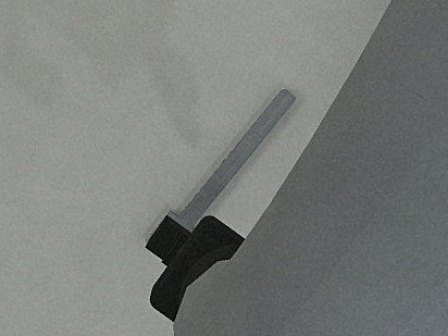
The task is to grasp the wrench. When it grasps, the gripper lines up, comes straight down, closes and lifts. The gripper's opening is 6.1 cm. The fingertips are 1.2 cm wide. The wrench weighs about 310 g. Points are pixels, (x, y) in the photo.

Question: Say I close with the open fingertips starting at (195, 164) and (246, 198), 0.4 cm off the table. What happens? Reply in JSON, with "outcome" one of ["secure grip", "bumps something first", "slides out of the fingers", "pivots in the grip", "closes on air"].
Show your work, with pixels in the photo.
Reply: Way in: clear.
The fingers overlap it by 0.6 cm from their tips.
Width at the pads: 1.7 cm
Once gripped, the pads press on it head-on.
Weight: about 310 g
Center of mass: (218, 180), 0.1 cm horizontally from the middle of where it's gripped
The pads can hold that.
Answer: {"outcome": "secure grip"}
